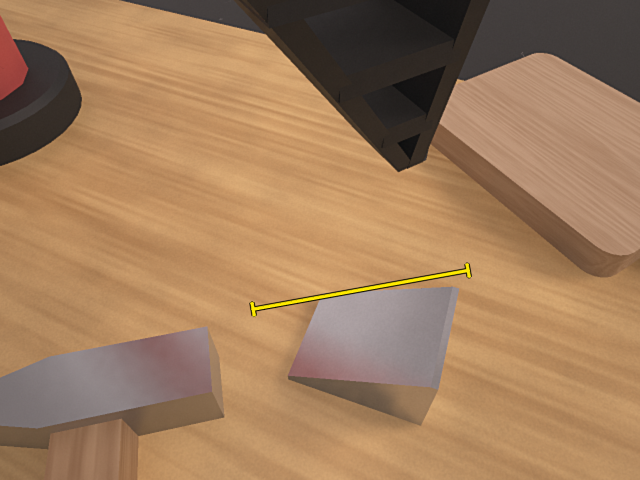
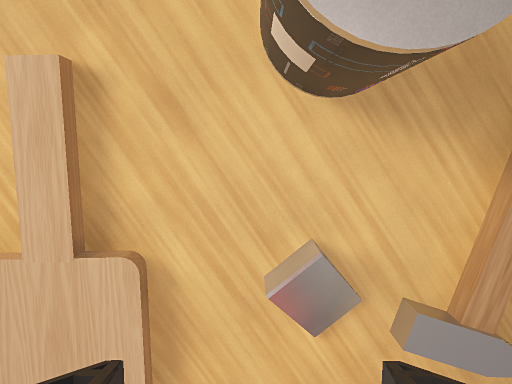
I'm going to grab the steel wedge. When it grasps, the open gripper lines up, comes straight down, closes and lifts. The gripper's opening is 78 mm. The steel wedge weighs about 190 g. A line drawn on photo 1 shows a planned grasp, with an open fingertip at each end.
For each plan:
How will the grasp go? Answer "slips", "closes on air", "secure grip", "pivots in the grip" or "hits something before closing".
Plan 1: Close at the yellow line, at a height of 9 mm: slips
